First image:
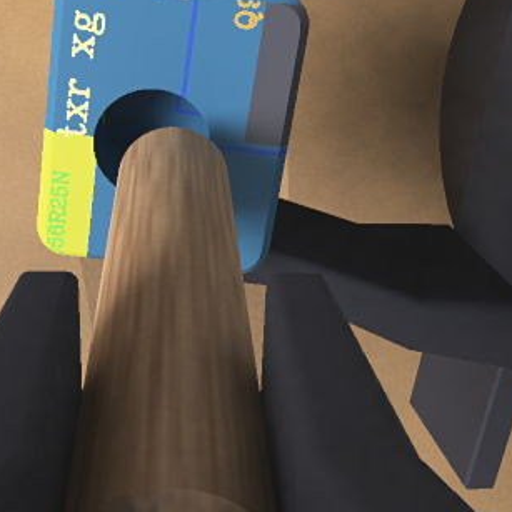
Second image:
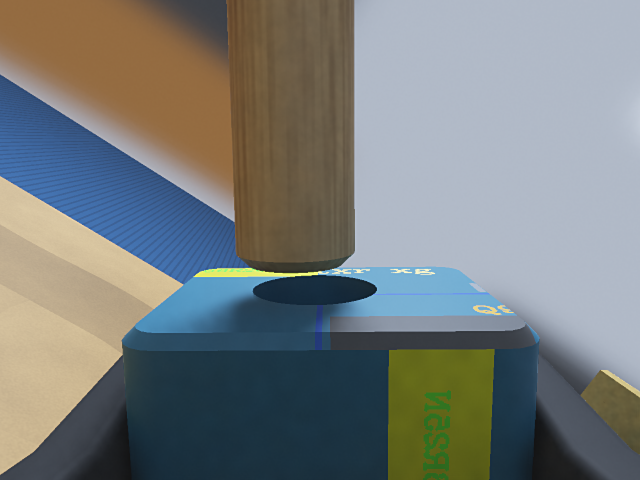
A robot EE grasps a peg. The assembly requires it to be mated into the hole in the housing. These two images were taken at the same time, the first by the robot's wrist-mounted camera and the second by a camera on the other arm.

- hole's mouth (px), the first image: (151, 144)
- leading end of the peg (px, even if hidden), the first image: (173, 173)
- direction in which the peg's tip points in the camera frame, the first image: [0.00, -0.33, 0.94]
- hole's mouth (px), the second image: (314, 288)
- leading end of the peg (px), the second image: (295, 263)
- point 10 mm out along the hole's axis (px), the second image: (313, 203)
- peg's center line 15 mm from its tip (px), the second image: (293, 125)
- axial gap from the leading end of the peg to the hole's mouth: 3.6 mm
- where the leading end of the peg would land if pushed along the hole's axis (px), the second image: (296, 294)
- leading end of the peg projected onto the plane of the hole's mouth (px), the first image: (173, 162)

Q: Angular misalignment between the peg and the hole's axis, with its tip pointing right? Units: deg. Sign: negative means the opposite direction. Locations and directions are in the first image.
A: 0.0

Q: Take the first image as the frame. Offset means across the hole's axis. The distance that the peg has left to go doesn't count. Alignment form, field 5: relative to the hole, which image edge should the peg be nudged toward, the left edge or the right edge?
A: Left edge

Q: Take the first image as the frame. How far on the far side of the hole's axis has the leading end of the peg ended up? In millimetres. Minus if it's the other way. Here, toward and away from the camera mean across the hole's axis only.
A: 2.2

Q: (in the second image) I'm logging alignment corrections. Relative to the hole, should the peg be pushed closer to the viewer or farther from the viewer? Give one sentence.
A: It should be pushed farther from the viewer.

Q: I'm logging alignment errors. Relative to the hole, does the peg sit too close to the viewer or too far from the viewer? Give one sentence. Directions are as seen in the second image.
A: It sits too close to the viewer.
